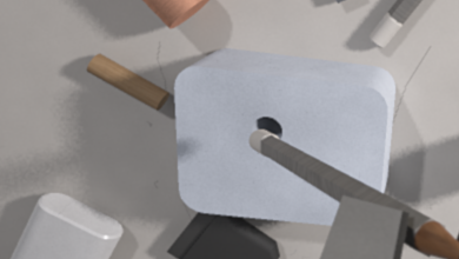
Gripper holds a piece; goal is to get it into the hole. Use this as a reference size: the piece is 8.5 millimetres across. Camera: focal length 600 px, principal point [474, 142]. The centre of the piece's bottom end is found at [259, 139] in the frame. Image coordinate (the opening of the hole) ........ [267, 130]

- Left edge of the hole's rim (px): [252, 130]
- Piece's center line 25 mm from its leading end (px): [279, 151]
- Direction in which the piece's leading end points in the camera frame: [-0.57, -0.16, 0.81]
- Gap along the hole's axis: 21.0 mm
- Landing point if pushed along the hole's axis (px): [275, 121]
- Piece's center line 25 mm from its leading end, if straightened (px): [237, 165]
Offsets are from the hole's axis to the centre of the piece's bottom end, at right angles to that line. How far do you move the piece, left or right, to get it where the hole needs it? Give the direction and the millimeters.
3.5 mm left
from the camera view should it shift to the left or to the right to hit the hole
to the left
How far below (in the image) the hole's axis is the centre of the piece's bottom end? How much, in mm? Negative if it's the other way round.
-3.8
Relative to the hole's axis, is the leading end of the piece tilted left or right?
Left
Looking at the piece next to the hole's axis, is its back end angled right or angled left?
Right
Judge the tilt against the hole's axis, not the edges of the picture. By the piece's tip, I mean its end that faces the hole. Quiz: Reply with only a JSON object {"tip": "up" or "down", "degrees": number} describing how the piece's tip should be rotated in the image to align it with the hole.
{"tip": "up", "degrees": 8}
